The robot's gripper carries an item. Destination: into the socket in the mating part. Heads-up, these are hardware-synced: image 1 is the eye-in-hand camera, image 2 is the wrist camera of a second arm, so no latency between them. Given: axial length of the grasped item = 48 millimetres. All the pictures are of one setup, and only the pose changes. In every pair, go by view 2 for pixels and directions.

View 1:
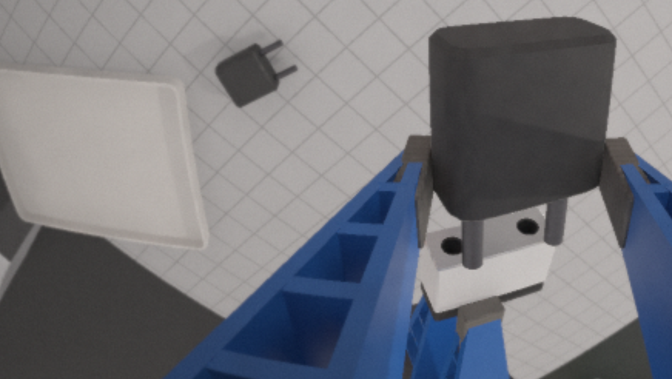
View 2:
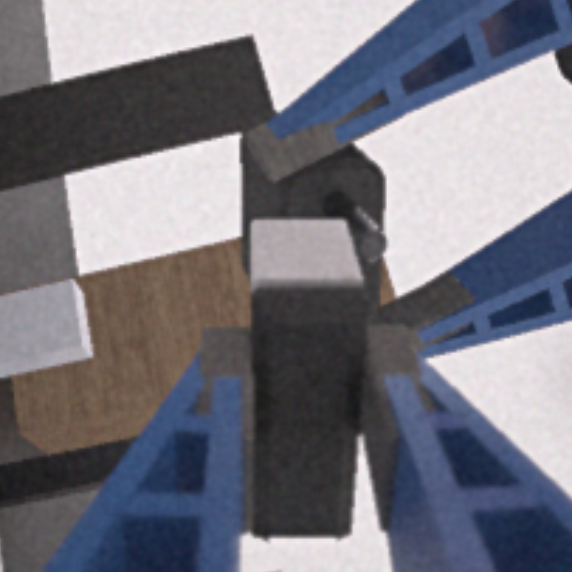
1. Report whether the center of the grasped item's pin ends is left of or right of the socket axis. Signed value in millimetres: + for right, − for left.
9.8
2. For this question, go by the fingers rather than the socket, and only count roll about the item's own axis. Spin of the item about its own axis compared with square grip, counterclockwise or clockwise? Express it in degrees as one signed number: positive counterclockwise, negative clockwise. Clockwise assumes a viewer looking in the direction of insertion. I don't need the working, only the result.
24
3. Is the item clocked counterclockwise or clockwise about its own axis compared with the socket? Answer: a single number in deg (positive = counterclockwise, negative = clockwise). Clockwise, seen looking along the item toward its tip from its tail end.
0
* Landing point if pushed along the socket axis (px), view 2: (374, 332)

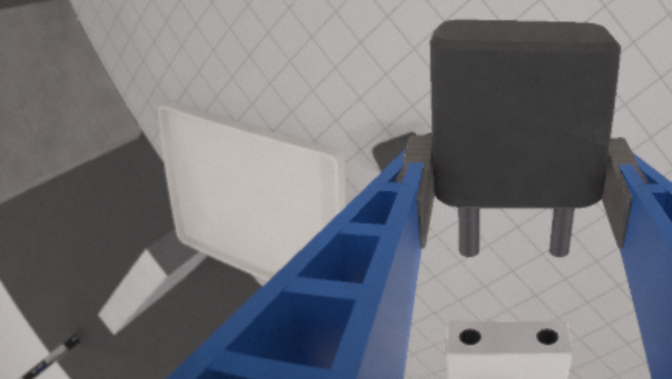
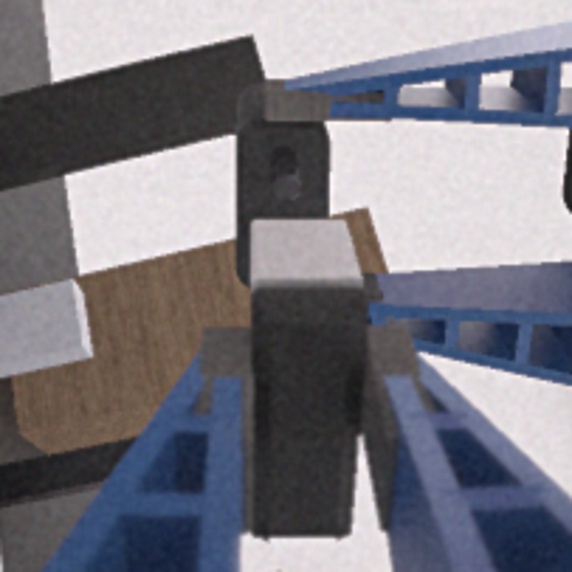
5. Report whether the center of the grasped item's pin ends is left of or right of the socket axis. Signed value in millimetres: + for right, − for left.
0.0
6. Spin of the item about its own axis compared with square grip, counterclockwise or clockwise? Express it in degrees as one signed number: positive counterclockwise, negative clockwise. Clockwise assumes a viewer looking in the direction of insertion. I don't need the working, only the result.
0
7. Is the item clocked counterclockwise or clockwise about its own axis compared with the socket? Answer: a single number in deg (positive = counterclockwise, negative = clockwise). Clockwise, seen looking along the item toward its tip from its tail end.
0
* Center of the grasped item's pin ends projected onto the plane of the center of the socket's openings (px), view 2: (295, 331)

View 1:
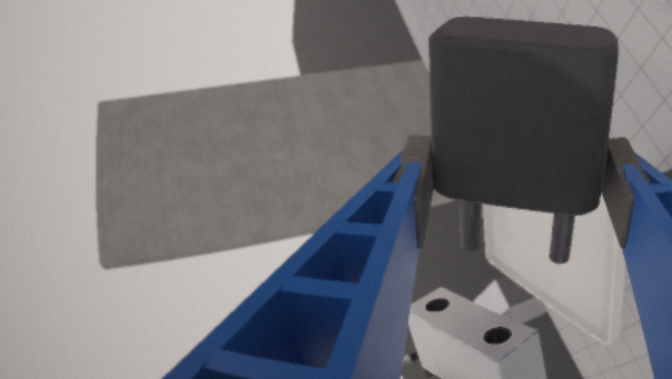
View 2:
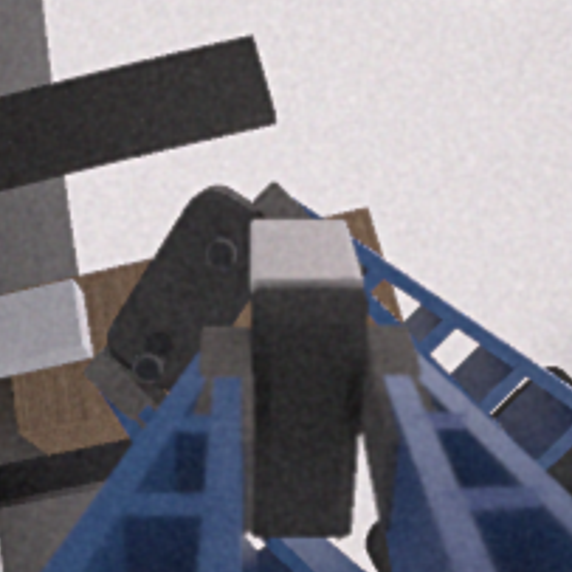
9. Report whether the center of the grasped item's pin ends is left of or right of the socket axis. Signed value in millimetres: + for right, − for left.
-14.7
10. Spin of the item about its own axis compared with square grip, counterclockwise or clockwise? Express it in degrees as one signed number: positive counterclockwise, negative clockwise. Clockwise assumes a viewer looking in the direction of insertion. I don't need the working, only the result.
-13
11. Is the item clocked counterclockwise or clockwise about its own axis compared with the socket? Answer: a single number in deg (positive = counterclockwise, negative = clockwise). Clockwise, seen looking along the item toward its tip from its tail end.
33
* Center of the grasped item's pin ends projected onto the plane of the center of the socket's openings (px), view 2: (179, 345)
